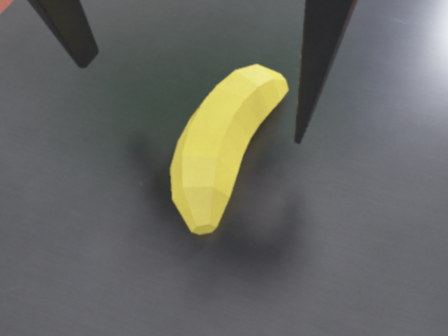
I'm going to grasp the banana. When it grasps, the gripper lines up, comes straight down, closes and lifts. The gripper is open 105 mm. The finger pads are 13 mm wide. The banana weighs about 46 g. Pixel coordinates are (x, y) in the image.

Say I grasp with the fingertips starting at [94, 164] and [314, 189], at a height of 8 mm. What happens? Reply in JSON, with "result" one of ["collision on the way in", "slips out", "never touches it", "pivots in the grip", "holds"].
{"result": "holds"}
